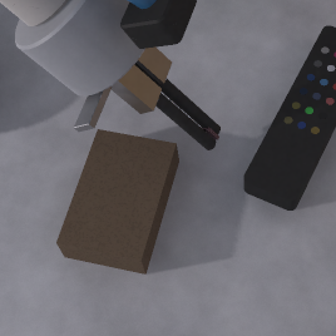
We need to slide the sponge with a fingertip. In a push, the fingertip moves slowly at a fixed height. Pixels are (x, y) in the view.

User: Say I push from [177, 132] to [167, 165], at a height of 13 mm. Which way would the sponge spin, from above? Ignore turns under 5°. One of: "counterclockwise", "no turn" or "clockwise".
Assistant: clockwise
